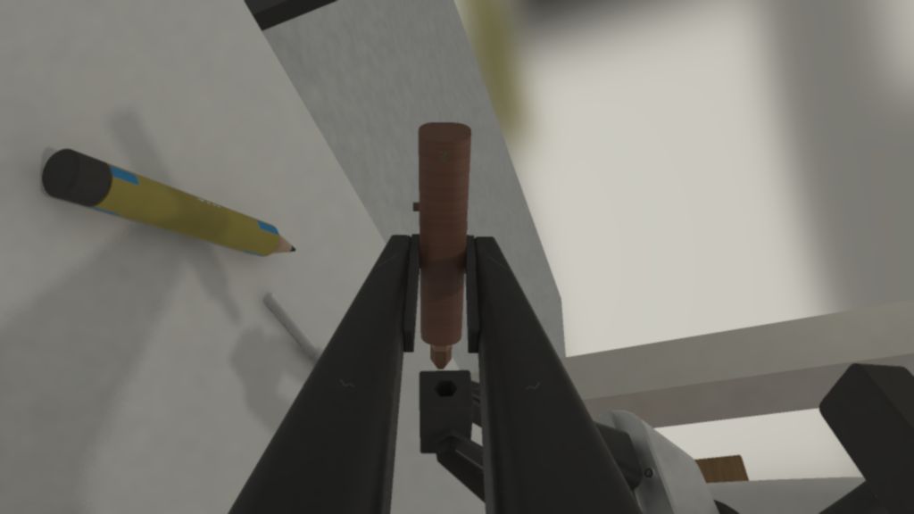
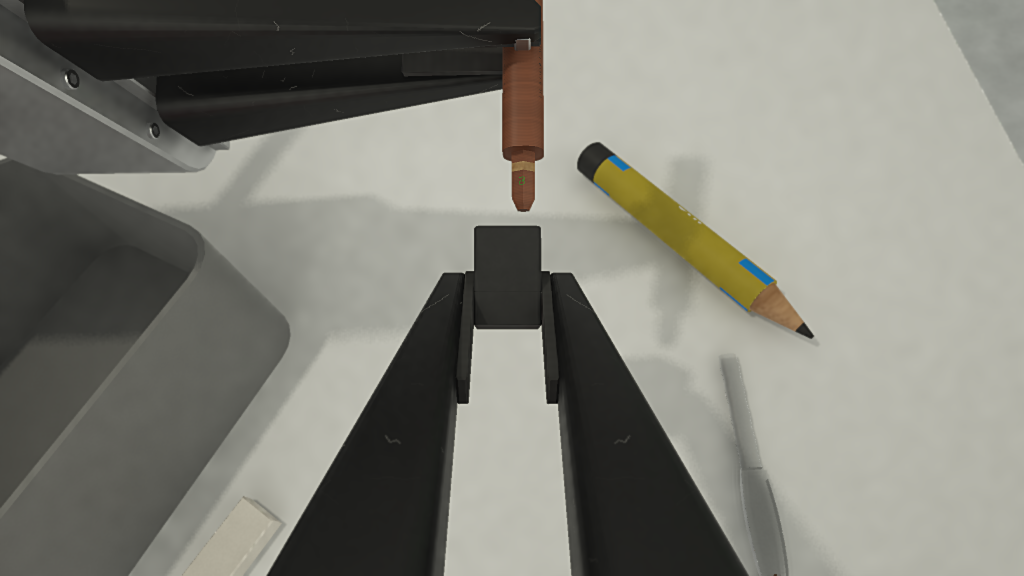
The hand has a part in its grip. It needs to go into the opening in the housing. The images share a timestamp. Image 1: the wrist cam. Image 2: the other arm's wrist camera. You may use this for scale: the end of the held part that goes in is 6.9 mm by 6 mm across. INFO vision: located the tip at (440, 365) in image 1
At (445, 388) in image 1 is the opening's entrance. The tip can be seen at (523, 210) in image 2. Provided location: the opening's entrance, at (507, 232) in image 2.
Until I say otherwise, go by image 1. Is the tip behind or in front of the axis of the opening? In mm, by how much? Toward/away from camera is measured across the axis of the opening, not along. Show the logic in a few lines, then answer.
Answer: Image 1: tip at (440, 365), opening at (445, 388)
Image 2: tip at (523, 210), opening at (507, 232)
Let g be the gap along the axis, d the offset away from image 1's camera, and s the offset to the right in image 1
s ≈ -1.8 mm
In image 1 it looks 7.1 mm out along the axis: 0.65 g + 0.76 d + 0.01 s = 7.1
In image 2 it looks 5.8 mm out along the axis: 0.98 g + 0.01 d + 0.21 s = 5.8
Solving: g = 6.3 mm, d = 4.0 mm
=> behind, 4.0 mm
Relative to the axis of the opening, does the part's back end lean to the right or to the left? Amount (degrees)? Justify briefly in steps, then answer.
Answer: Tip at (440, 365)
50 mm back along its center line: (442, 240)
If it were straight, that would be at (442, 240)
The difference has a component of 0.0 px to the right
At about 3.67 px/mm, that's 0.0 / 3.67 = 0.0 mm
Its back end leans asin(0.0 / 50) = 0° that way
=> 0 deg
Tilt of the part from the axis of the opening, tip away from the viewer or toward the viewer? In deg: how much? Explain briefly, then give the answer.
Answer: Tip at (440, 365)
50 mm back along its center line: (442, 240)
If it were straight, that would be at (442, 240)
The difference has a component of 0.0 px toward the viewer
At about 2.11 px/mm, that's 0.0 / 2.11 = 0.0 mm
Its back end leans asin(0.0 / 50) = 0° that way
=> 0 deg
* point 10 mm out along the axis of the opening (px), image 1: (446, 367)
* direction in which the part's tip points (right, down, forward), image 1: [-0.03, 0.79, 0.61]
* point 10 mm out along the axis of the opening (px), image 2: (507, 194)
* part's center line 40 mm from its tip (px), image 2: (523, 62)
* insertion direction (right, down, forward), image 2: [0.00, 0.99, -0.11]
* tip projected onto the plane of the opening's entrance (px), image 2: (523, 234)
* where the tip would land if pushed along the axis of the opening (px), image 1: (440, 378)
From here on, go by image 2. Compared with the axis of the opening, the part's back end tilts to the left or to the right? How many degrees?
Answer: 0 deg
